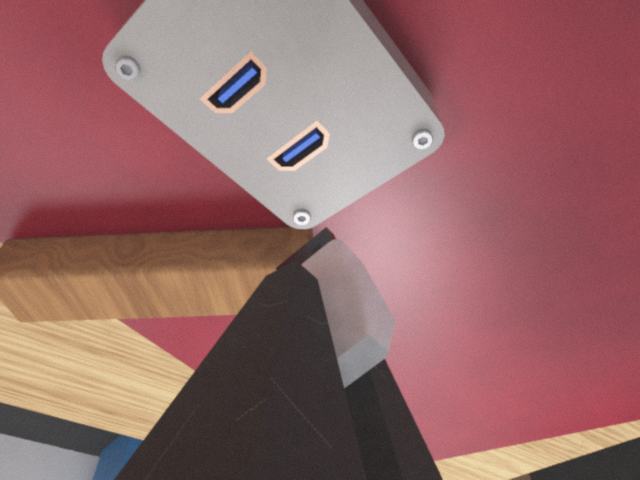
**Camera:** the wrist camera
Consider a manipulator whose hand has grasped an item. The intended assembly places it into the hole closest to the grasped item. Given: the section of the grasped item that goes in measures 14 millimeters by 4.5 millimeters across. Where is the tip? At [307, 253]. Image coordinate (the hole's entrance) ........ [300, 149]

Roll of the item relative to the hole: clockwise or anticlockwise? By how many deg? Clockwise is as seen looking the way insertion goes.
Clockwise, 4 degrees

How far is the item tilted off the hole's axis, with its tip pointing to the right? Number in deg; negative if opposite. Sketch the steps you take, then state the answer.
Tip at [307, 253]
30 mm back along its center line: [347, 353]
If it were straight, that would be at [303, 383]
The difference has a component of 41.9 px to the right
At about 6.12 px/mm, that's 41.9 / 6.12 = 6.8 mm
Its back end leans asin(6.8 / 30) = 13° that way, so its tip points to the left
=> -13

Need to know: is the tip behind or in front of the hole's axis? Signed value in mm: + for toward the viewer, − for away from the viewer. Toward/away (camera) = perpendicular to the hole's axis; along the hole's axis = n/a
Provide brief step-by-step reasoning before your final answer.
Tip at [307, 253], hole at [300, 149]
Gap along the axis ≈ 29.1 mm
Pushed straight in, it lands at [309, 171]
Its miss has a component of 21.0 px away from the viewer
Scale that way ≈ 3.29 px/mm
Offset = 21.0 / 3.29 = 6.4 mm
=> -6.4

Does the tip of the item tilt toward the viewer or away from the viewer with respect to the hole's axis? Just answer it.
Away
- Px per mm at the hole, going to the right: 4.1
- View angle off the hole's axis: 34 degrees
